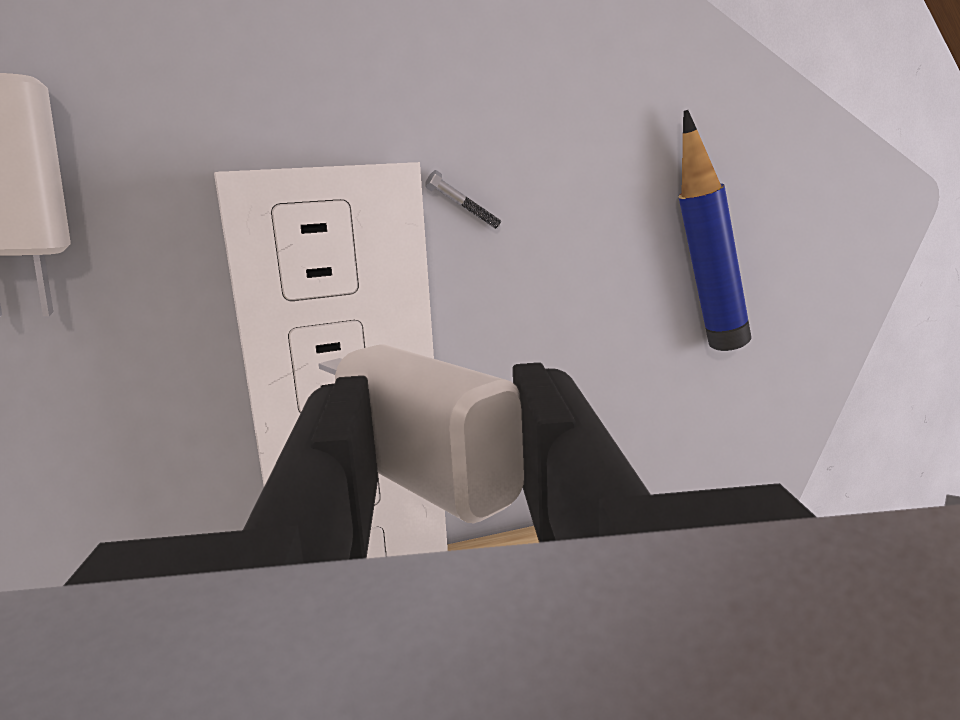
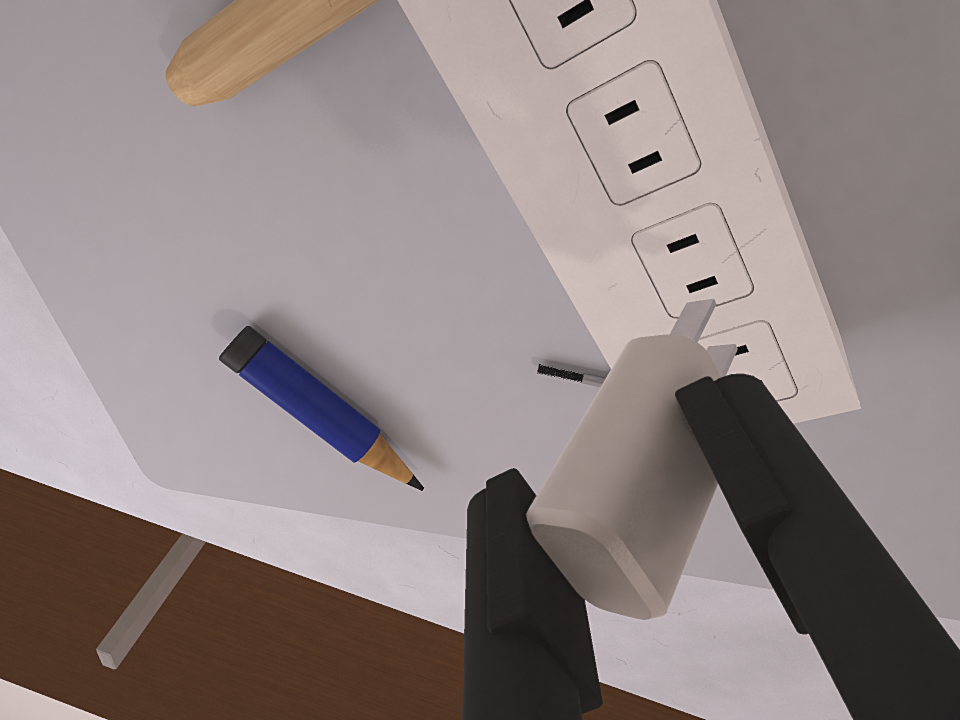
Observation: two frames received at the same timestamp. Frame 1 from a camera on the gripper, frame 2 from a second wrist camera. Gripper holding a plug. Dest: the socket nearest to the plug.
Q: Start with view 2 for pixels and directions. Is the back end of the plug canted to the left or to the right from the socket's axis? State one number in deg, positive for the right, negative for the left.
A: -18
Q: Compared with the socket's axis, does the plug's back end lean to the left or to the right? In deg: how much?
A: 18° left
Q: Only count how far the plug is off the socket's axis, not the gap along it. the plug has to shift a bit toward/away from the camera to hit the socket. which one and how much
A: toward, 1.1 mm
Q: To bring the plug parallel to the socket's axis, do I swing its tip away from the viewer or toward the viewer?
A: Away
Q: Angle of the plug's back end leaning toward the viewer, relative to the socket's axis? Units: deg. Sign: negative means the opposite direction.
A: -7
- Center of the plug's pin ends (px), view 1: (331, 385)
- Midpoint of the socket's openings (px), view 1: (330, 367)
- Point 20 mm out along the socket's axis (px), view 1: (343, 386)
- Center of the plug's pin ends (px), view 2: (712, 324)
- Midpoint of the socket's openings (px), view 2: (692, 264)
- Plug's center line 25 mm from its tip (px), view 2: (673, 404)
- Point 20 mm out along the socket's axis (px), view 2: (691, 307)
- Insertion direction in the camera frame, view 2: [0.25, -0.60, 0.76]
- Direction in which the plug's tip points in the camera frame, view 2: [0.51, -0.67, 0.55]
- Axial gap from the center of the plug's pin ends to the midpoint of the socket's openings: 25.5 mm
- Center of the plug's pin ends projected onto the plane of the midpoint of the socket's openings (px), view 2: (711, 267)
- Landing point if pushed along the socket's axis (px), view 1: (317, 361)
